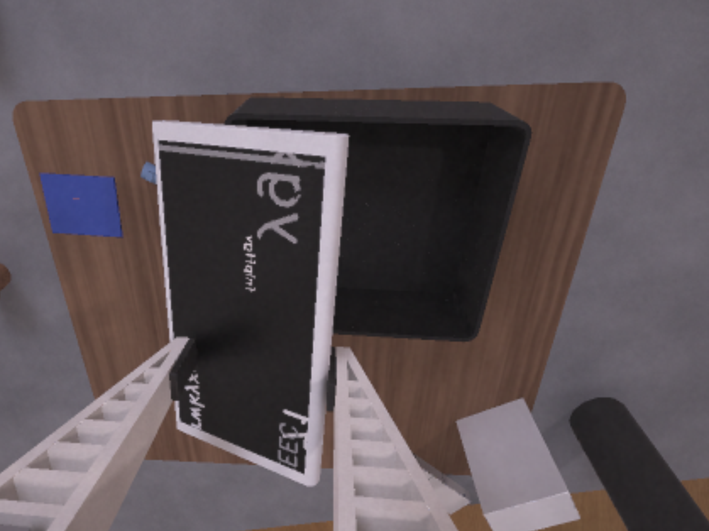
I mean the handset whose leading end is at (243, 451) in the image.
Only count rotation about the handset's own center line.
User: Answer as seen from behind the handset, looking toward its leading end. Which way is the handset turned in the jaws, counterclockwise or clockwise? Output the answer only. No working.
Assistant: Clockwise
